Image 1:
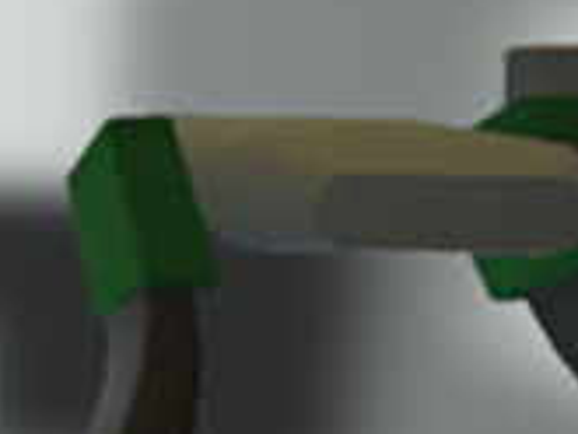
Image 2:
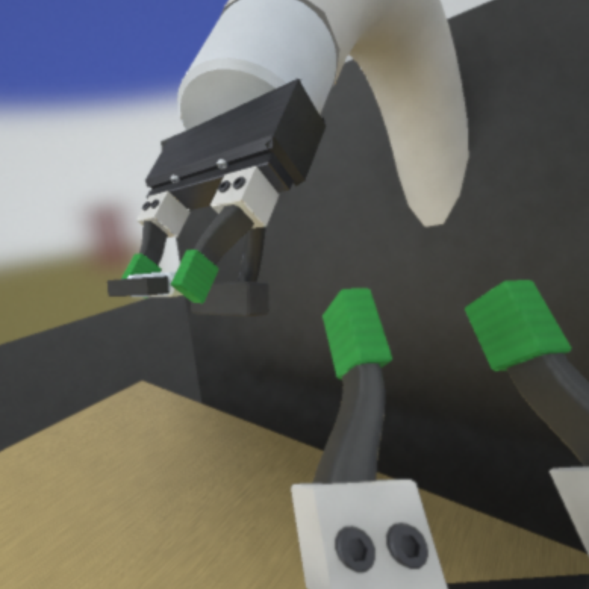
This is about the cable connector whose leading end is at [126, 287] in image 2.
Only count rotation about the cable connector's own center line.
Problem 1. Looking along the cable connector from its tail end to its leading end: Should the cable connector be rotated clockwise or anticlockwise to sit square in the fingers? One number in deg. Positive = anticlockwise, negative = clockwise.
3
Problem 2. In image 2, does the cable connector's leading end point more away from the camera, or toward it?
Toward
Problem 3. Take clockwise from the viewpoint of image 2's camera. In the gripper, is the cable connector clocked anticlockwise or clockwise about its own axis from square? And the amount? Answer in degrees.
3 deg anticlockwise
